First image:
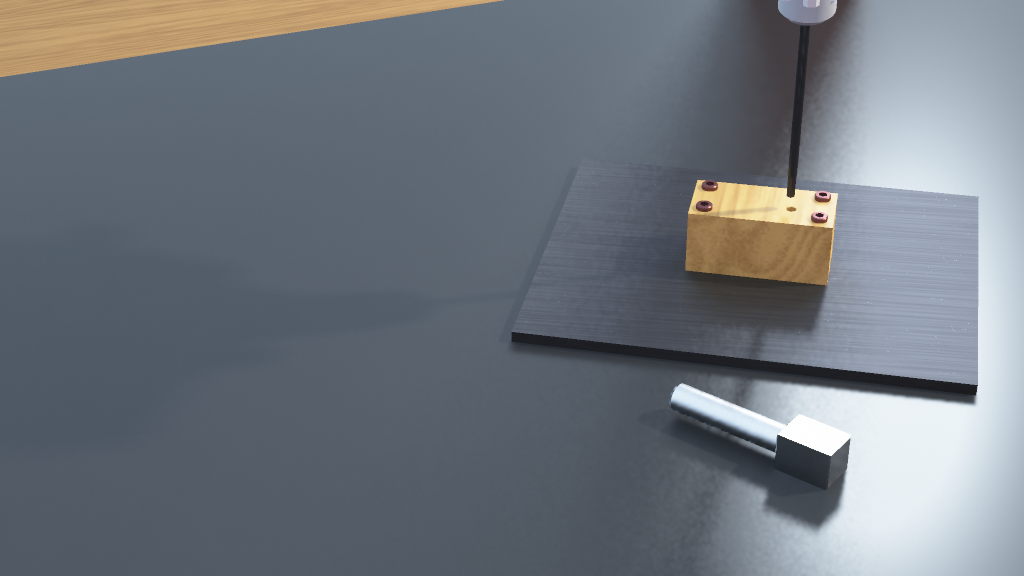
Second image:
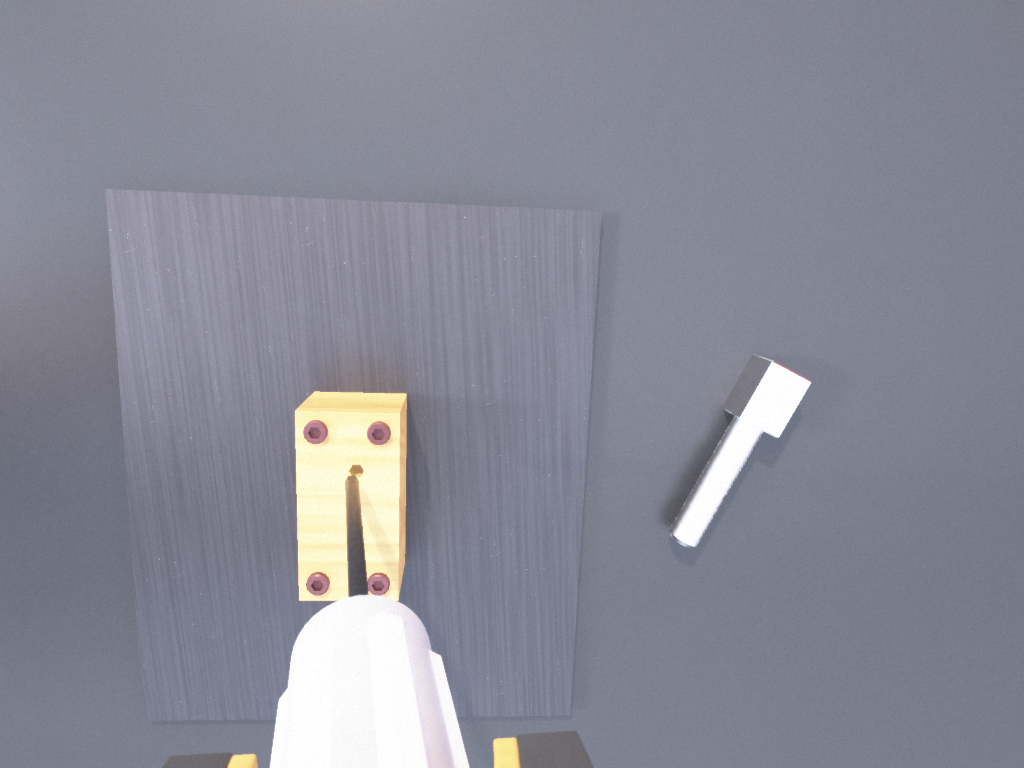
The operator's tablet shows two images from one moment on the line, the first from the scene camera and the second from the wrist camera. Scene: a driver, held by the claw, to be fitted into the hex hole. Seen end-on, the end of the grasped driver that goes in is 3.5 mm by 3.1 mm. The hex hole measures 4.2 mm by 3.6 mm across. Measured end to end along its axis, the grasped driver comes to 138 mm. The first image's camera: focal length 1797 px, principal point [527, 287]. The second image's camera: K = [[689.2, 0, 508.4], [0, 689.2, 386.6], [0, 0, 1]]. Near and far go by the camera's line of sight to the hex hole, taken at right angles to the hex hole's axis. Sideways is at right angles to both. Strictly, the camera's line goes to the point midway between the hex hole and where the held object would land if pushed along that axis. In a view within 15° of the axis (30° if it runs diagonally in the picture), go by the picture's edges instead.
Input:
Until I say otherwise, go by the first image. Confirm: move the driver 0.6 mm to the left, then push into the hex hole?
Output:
Not yet. That move goes the wrong way. Tilt the driver's tail end 10° away from the viewer, pivoting on its tip. Roll it 3° clockwise, as seen from its tail end. Move the driver 0.6 mm to the right. Then slide it straight in.
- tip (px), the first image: [790, 195]
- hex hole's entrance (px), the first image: [791, 209]
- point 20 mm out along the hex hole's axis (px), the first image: [795, 162]
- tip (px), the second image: [351, 480]
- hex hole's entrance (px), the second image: [356, 471]
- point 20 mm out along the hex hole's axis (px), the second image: [344, 497]
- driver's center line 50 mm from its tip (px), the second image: [356, 560]
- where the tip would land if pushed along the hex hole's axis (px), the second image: [354, 473]
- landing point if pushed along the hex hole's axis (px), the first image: [789, 208]
